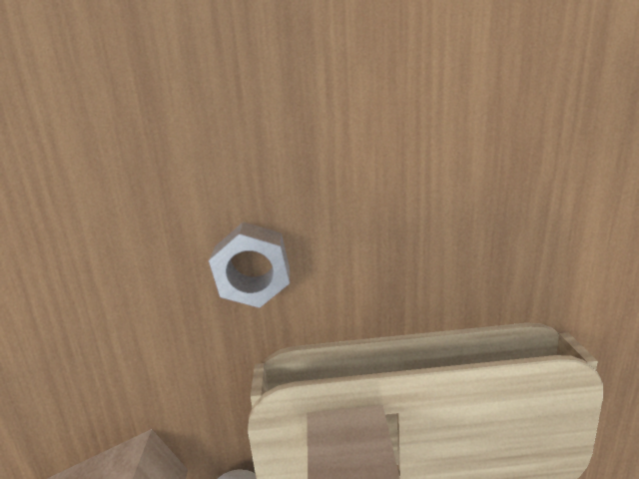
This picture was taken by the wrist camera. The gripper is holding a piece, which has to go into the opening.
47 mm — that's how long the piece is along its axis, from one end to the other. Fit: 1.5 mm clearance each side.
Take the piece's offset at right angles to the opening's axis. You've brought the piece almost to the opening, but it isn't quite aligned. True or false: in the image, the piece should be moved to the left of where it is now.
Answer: False
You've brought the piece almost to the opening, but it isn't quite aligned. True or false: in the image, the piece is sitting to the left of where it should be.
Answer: True
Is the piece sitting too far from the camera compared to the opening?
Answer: No
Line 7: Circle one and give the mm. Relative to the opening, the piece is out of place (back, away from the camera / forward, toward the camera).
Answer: Forward, toward the camera, 6 mm
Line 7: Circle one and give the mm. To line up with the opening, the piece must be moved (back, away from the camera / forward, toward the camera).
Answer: Back, away from the camera, 6 mm
